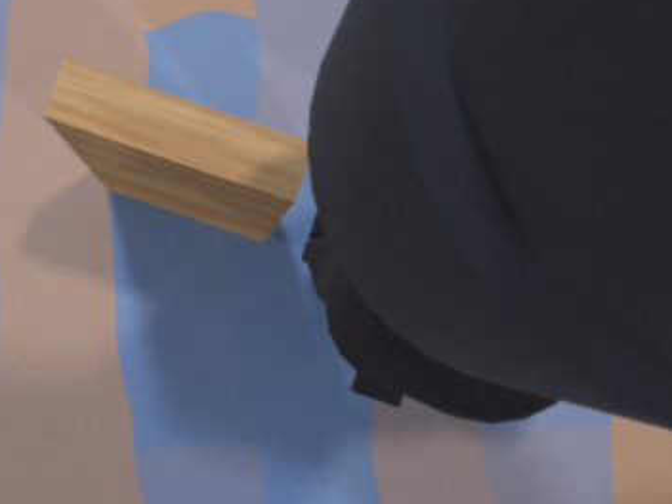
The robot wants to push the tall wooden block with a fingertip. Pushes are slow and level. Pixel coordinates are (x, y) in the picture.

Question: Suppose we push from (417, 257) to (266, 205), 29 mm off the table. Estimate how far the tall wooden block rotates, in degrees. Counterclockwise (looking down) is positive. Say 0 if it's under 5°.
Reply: 0
